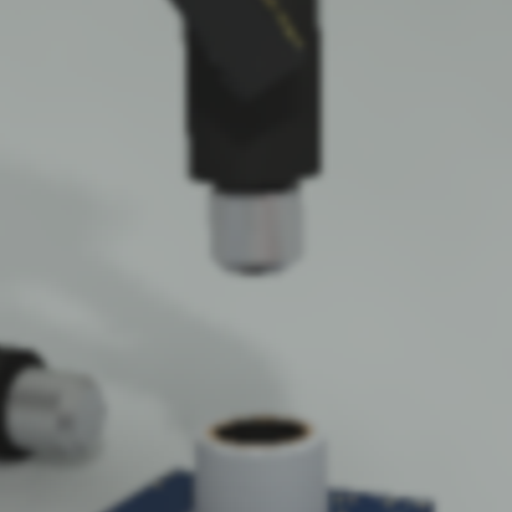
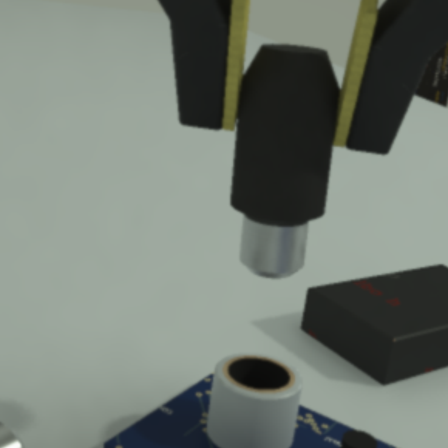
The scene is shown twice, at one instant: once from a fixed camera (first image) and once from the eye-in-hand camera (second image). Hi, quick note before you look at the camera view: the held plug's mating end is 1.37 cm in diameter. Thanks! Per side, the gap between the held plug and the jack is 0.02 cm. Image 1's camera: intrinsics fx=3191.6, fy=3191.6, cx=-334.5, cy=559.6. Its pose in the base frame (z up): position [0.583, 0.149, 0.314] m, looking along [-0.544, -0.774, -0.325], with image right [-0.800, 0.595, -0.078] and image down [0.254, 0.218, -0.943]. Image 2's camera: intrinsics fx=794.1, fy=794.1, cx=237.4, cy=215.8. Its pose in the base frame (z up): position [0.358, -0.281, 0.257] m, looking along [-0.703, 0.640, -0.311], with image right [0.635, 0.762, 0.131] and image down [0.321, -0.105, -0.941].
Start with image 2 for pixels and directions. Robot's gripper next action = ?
Swing the held plug's upper end 3° to the right, pivoting on its bottom. Move the held plug 1.0 mm to the right. Then slide it straight in.
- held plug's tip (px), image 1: [257, 268]
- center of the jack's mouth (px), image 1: [260, 431]
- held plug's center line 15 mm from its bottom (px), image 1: [254, 167]
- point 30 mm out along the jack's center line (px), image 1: [256, 234]
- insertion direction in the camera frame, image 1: [0.08, 0.94, 0.32]
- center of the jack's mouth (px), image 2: [258, 373]
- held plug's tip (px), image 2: [270, 269]
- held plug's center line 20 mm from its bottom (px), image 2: [280, 178]
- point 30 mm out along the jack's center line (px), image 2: [279, 246]
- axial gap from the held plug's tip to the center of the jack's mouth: 24.7 mm
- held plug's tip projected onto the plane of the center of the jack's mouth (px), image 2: [254, 372]
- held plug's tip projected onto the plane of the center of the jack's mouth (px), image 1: [259, 429]

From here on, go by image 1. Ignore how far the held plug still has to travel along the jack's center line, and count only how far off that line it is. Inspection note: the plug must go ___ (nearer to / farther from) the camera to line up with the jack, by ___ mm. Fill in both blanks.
Nearer to, 1.0 mm
